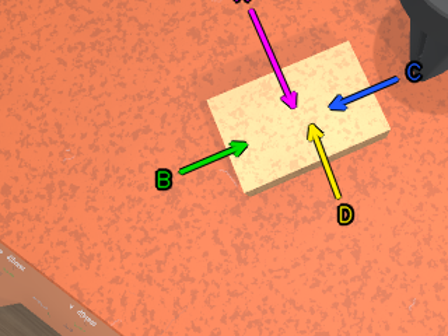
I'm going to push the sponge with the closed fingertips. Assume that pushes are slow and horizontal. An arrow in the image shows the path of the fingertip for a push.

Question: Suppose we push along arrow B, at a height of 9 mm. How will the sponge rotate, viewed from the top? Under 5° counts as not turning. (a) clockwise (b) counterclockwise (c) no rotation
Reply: c
